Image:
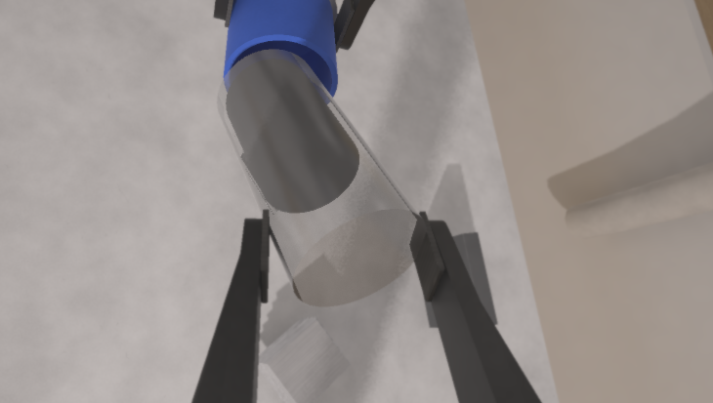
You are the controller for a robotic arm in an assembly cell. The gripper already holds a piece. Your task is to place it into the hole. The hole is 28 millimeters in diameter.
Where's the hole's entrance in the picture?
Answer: [281, 83]

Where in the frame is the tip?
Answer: [267, 96]

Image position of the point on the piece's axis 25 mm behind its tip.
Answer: [300, 154]

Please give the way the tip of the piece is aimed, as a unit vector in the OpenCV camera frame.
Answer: [-0.37, -0.70, 0.61]

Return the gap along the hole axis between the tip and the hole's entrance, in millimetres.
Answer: 7 mm

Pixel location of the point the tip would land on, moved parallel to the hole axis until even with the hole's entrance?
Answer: [267, 77]

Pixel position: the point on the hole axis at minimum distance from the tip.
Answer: [281, 102]

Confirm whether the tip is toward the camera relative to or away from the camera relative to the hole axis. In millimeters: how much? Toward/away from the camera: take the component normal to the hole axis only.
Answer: Toward, 2 mm

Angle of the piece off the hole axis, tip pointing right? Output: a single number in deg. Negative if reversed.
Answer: -18.5

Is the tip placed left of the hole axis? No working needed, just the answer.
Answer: Yes

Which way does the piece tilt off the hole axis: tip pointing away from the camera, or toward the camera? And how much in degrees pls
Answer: Away, 13.9 degrees

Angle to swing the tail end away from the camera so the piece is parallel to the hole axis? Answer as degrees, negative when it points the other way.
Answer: 13.9
